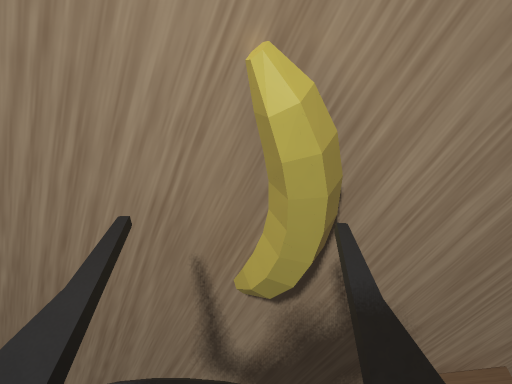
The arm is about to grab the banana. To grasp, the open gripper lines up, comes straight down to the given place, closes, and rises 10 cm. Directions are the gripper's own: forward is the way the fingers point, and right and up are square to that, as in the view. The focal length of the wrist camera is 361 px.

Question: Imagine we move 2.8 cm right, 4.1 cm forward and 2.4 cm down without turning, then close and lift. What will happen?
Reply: It's held firmly, and lifts cleanly.
